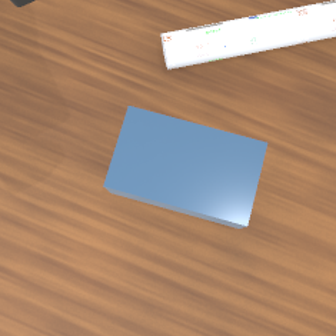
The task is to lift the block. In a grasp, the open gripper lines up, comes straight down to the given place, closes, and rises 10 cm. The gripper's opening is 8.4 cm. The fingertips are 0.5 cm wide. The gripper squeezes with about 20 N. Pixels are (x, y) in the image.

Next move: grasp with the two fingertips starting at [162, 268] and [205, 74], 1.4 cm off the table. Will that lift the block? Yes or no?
Yes
